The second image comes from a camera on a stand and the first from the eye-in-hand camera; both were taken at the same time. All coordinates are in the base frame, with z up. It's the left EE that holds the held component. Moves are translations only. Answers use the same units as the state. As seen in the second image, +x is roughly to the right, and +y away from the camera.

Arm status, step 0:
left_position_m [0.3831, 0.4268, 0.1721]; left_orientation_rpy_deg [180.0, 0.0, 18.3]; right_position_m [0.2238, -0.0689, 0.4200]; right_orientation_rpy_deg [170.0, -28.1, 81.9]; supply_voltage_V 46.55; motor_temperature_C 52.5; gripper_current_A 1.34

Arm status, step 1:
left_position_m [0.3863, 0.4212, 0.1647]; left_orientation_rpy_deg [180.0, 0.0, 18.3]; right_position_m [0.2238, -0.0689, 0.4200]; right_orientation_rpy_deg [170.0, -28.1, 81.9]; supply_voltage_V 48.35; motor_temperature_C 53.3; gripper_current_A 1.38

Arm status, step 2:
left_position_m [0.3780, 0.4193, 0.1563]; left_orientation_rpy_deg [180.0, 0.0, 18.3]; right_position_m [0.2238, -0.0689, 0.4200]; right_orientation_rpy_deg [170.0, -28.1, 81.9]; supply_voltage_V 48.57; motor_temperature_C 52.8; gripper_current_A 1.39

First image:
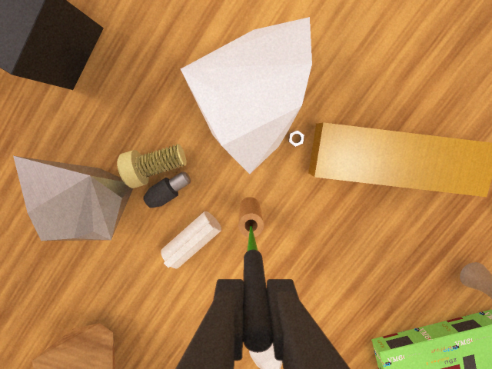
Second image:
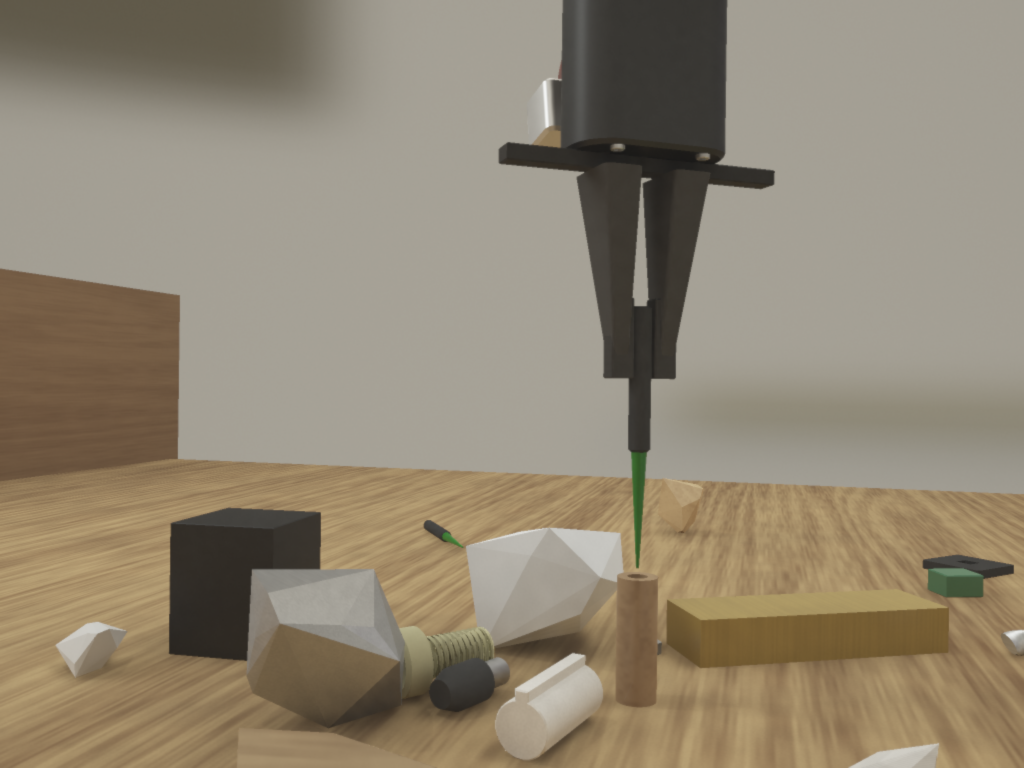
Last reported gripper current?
1.39 A
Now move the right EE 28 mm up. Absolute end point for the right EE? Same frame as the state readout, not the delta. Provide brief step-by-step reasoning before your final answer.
Now at [0.2238, -0.0689, 0.4200]
Move by [0.0000, 0.0000, 0.0280]
x: 0.2238 + 0.0000 = 0.2238
y: -0.0689 + 0.0000 = -0.0689
z: 0.4200 + 0.0280 = 0.4480
Answer: [0.2238, -0.0689, 0.4480]
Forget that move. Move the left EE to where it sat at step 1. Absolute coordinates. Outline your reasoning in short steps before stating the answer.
Now at [0.3780, 0.4193, 0.1563]
Move by [0.0083, 0.0019, 0.0084]
x: 0.3780 + 0.0083 = 0.3863
y: 0.4193 + 0.0019 = 0.4212
z: 0.1563 + 0.0084 = 0.1647
Answer: [0.3863, 0.4212, 0.1647]
